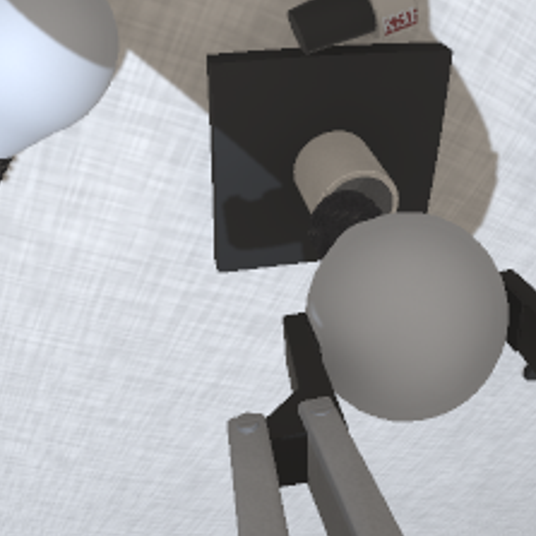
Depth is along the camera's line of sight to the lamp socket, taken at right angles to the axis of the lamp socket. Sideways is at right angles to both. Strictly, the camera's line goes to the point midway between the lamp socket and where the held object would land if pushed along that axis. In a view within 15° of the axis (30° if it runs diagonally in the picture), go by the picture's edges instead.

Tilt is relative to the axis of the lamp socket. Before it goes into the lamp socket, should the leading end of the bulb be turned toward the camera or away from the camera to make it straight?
toward
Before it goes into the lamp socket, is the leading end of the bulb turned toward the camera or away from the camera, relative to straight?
away
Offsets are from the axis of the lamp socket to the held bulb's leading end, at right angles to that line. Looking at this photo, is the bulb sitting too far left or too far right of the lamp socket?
It's sitting too far left.
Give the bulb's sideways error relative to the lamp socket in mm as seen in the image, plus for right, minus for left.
-6.8 mm
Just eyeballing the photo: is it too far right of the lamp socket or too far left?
It's too far left.
